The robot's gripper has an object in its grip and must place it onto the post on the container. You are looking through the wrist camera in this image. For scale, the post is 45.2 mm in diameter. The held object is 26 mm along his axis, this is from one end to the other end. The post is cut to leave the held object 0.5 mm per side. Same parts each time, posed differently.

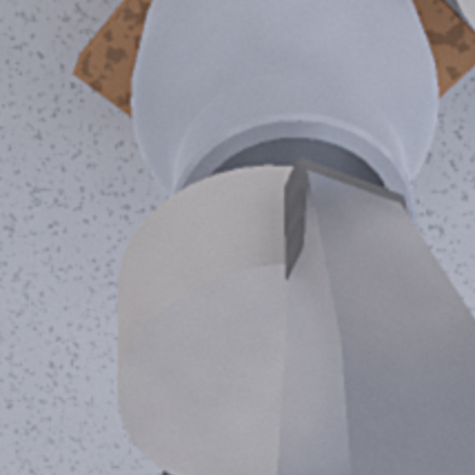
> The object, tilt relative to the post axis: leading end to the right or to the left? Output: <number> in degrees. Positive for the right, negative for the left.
-5.8
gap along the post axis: 12 mm

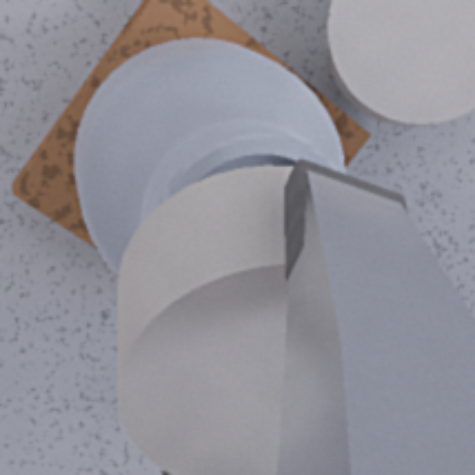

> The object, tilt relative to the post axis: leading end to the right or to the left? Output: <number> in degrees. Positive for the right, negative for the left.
6.1
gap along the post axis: 32 mm

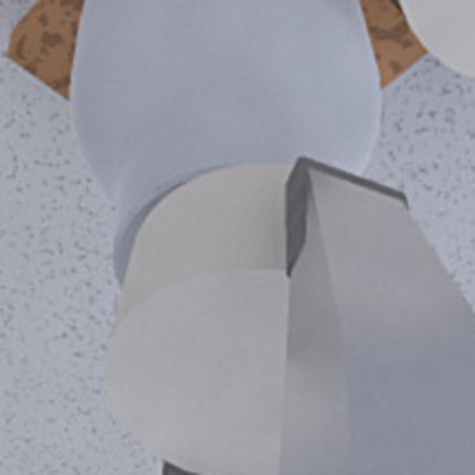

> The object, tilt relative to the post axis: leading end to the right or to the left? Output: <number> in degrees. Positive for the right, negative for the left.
6.8
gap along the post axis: 9 mm

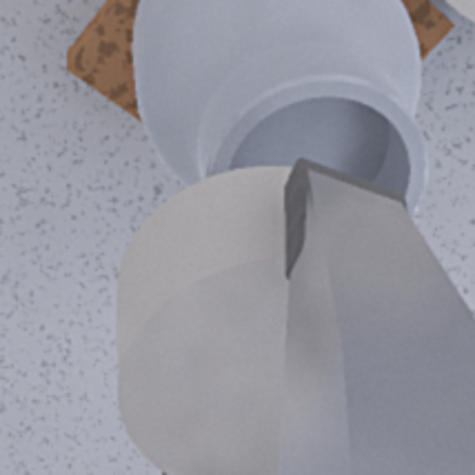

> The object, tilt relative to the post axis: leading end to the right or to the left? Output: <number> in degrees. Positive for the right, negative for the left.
1.4
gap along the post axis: 27 mm

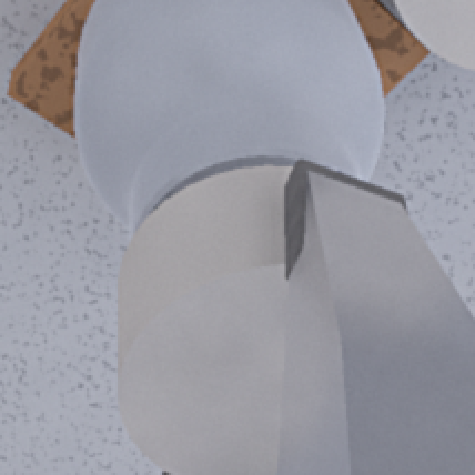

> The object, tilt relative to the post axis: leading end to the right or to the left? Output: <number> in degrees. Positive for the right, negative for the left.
0.0
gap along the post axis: 8 mm

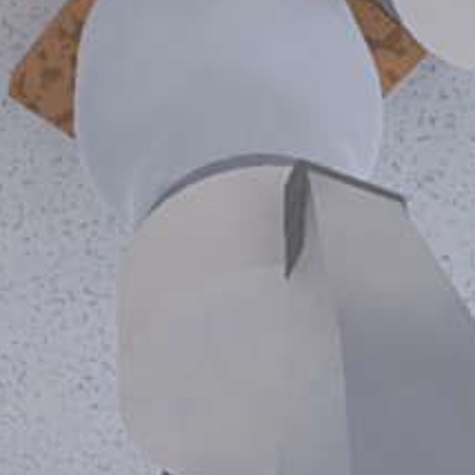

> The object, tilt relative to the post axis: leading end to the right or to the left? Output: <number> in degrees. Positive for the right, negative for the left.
0.0
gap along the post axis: 9 mm

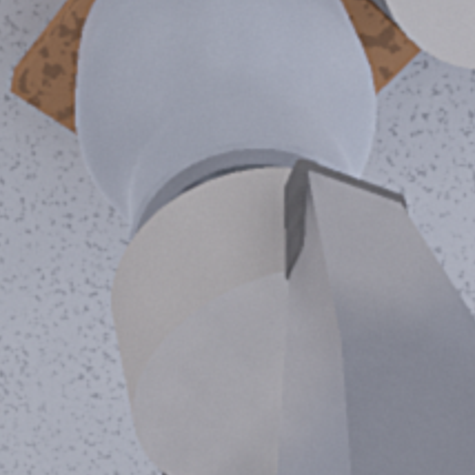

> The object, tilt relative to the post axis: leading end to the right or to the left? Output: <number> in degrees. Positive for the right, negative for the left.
-7.3
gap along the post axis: 15 mm

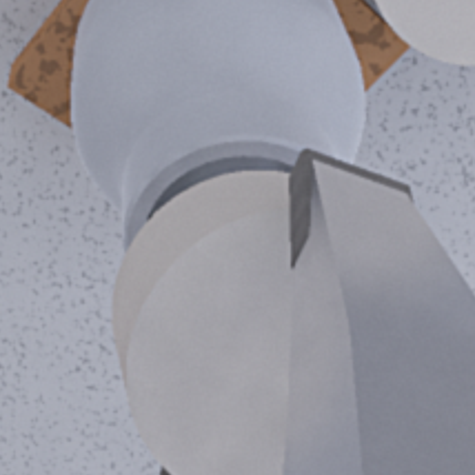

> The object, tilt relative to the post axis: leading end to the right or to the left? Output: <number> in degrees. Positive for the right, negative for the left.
-9.3
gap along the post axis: 20 mm
